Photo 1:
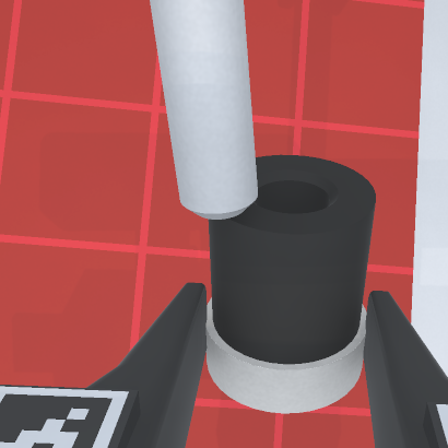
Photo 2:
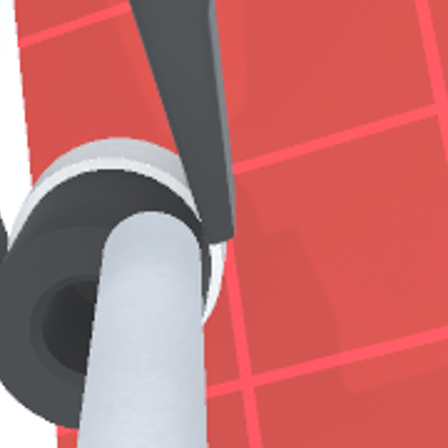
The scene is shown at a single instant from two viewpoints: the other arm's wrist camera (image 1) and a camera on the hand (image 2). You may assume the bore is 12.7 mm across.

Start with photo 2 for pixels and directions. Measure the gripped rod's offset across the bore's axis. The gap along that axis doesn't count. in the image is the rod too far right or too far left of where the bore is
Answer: too far right
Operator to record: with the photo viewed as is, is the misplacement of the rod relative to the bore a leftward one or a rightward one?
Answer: Rightward
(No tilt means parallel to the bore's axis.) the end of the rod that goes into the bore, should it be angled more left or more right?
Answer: right
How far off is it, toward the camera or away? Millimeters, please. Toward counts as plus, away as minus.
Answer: +12.8 mm
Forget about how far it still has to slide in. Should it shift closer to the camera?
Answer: No
